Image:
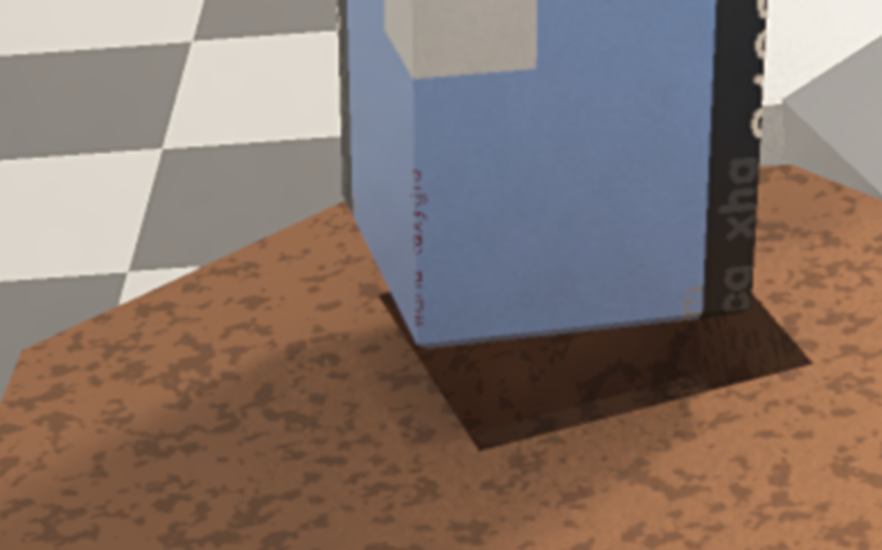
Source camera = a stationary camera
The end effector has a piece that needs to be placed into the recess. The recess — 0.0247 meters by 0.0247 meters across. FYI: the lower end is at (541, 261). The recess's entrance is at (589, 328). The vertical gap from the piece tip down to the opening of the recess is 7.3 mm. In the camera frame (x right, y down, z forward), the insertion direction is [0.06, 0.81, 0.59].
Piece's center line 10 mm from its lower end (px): (543, 128)
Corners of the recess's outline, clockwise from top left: (377, 294), (688, 218), (814, 364), (478, 451)
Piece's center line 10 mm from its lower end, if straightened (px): (526, 130)
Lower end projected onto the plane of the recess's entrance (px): (552, 351)
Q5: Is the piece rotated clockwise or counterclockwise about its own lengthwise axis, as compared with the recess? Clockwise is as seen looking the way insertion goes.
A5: Clockwise
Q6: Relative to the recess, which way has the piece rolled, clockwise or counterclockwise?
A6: Clockwise
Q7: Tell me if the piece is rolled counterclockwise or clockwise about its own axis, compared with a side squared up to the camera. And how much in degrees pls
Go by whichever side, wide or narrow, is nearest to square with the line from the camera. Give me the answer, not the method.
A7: 15.4° counterclockwise
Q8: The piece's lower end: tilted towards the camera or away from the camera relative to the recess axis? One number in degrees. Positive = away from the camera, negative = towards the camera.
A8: -1.3
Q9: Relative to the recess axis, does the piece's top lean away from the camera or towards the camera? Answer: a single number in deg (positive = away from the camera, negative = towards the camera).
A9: 1.3
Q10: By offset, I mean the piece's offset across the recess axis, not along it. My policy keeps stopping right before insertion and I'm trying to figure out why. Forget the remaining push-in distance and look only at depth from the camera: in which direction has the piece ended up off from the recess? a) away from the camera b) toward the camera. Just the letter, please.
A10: b
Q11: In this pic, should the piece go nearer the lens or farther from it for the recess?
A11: Farther
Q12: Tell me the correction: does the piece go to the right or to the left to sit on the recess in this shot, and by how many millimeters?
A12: To the right, 2.8 millimeters
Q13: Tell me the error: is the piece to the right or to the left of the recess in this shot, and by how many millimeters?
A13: To the left, 2.8 millimeters
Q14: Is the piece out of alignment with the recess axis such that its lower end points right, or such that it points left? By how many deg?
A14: 6.7° left
